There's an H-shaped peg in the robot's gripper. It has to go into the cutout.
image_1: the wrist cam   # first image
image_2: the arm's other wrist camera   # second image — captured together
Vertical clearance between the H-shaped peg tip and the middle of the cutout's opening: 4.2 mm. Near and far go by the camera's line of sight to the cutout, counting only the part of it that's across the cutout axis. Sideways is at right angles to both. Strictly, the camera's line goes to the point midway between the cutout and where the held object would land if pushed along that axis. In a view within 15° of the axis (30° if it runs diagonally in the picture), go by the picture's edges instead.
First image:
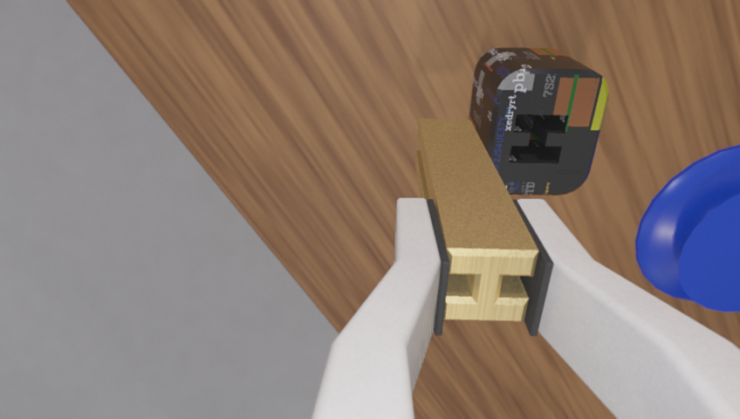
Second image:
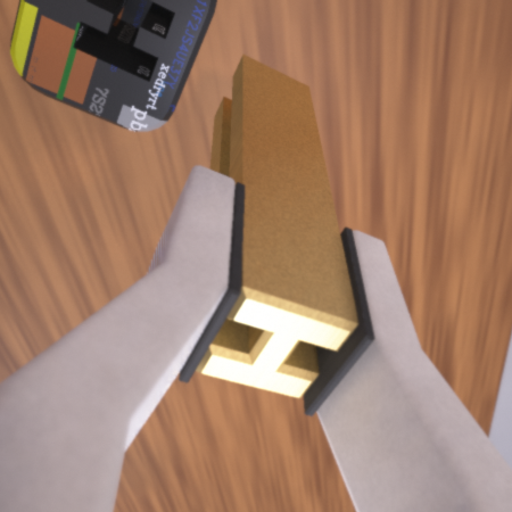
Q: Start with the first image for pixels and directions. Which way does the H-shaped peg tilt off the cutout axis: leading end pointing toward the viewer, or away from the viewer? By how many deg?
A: 1° away
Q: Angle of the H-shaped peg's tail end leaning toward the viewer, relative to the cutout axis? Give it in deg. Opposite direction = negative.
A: 1
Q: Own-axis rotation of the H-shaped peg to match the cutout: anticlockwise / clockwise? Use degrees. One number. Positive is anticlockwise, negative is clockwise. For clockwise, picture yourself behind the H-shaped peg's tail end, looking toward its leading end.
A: 0
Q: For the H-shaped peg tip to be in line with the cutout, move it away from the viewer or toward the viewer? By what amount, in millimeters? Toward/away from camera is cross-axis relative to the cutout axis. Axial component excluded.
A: 23.4 mm away
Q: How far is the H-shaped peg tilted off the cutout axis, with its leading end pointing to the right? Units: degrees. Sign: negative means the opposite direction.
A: 1
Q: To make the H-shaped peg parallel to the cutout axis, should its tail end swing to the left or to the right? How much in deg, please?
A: 1° right
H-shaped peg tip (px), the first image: x=441, y=142
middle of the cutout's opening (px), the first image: x=537, y=139
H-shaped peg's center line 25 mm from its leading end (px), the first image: x=449, y=166
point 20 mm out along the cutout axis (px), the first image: x=553, y=157
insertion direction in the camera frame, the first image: [0.00, -0.48, 0.88]
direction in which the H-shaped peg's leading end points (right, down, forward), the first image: [0.02, -0.47, 0.88]
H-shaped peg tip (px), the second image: x=261, y=100
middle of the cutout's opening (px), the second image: x=123, y=30
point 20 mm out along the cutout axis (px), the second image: x=109, y=56
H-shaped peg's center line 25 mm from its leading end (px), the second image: x=263, y=140
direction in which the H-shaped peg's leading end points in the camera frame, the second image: [-0.11, -0.64, 0.76]
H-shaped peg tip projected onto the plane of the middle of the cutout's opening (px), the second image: x=261, y=94
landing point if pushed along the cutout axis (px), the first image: x=440, y=139
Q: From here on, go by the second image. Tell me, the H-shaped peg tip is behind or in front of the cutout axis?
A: behind
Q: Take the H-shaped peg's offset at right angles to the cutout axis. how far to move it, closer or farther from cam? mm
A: closer, 6.0 mm
